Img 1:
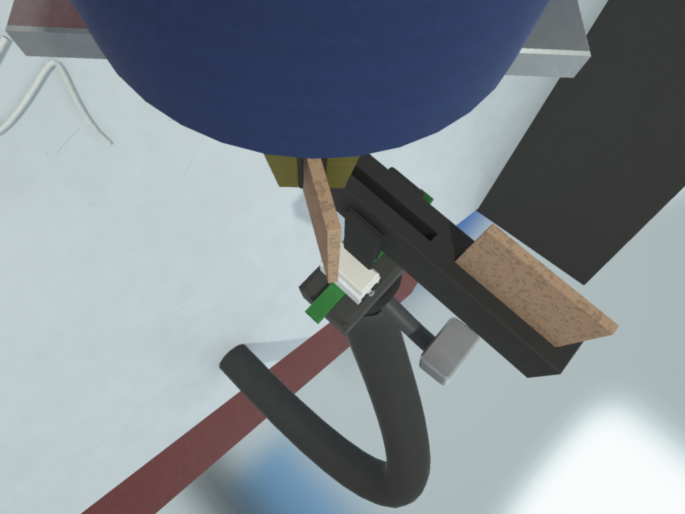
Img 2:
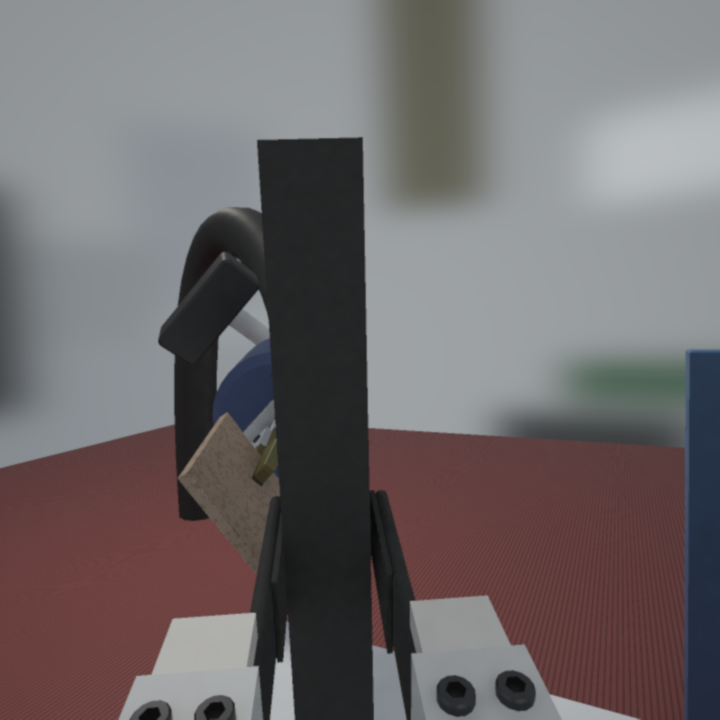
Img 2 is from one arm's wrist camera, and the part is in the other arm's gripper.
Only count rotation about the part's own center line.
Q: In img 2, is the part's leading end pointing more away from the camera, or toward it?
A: toward
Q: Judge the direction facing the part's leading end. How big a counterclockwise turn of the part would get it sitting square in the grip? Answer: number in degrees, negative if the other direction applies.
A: 14.4
